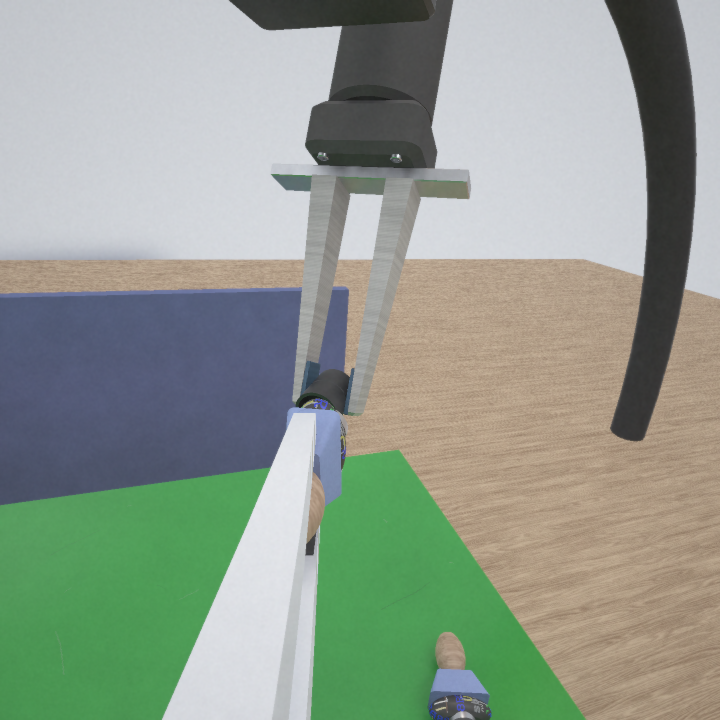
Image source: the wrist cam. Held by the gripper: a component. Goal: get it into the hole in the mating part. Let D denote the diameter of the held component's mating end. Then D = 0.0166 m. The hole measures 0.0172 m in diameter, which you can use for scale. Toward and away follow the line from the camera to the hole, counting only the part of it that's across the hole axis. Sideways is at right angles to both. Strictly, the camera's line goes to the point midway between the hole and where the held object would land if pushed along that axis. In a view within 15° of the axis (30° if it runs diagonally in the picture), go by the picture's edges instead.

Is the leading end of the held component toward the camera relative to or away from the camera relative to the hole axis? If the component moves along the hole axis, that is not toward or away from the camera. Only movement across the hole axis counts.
Toward
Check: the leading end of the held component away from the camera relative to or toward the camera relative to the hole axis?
Toward
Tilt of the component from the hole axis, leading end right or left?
Left
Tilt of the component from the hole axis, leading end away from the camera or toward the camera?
Away
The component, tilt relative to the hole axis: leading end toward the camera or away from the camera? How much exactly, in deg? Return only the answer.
Away, 8.6°
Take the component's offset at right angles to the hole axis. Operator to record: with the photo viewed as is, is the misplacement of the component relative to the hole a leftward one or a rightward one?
Rightward
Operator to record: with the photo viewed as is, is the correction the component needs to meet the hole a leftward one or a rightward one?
Leftward
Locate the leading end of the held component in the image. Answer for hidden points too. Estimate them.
(328, 423)
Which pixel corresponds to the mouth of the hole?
(316, 413)
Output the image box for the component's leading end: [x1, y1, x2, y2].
[310, 407, 346, 439]
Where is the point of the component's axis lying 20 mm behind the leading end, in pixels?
(316, 451)
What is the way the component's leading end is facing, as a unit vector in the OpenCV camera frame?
[0.16, -0.38, 0.91]
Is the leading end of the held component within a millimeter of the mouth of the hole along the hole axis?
No
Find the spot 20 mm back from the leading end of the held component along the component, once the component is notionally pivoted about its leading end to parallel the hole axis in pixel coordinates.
(307, 452)
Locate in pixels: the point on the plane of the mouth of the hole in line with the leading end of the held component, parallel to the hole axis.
(339, 408)
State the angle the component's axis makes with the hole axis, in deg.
10.8°
